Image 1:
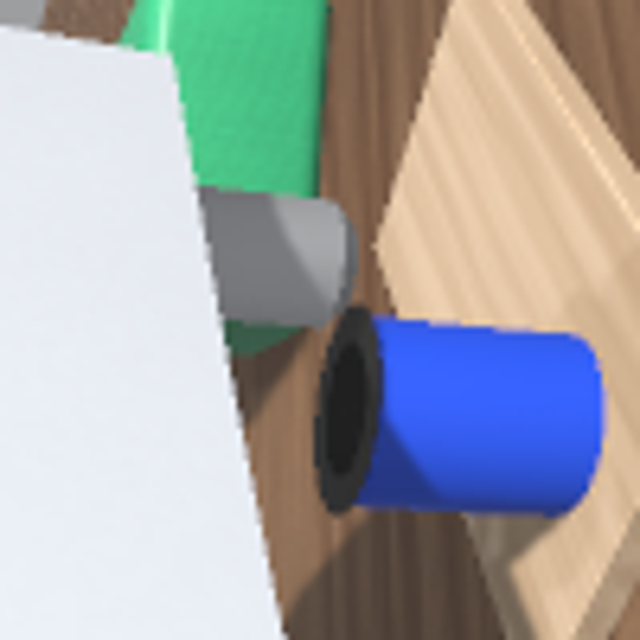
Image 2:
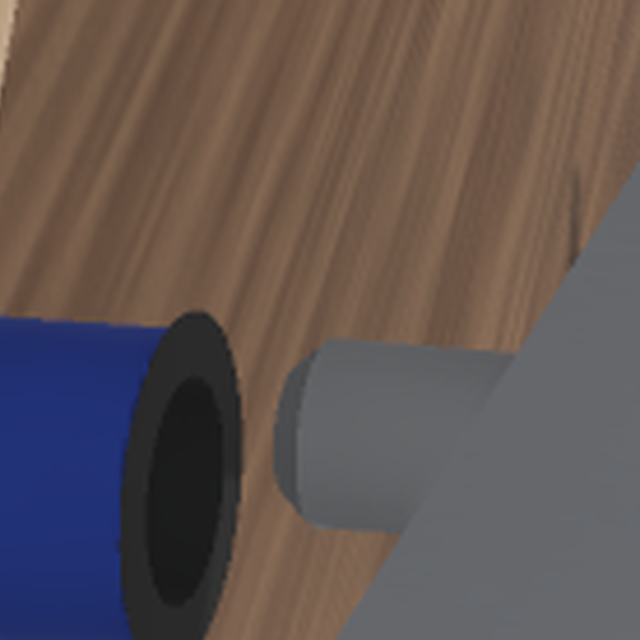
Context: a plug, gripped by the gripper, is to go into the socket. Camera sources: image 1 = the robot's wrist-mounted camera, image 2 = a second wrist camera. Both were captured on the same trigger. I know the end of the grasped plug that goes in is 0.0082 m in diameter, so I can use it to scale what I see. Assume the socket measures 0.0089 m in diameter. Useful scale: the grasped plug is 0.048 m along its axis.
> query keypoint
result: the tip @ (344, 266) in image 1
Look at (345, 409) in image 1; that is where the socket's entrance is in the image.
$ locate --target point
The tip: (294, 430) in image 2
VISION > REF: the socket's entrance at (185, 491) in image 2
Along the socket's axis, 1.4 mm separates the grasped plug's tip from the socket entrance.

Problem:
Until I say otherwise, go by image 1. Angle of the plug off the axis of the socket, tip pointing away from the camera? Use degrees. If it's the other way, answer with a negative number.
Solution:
0

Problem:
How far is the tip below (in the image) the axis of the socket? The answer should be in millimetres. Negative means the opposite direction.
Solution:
-9.1

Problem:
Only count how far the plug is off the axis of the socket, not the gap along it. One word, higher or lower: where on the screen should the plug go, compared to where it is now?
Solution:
lower
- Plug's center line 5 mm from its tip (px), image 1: (267, 258)
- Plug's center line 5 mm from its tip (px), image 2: (419, 440)
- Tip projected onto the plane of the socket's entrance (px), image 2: (257, 428)
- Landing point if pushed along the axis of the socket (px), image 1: (366, 268)

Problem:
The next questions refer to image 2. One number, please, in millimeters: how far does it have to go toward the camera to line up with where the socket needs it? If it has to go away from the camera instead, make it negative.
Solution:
+8.8 mm

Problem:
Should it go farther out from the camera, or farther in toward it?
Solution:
Farther in toward the camera, 8.8 mm.
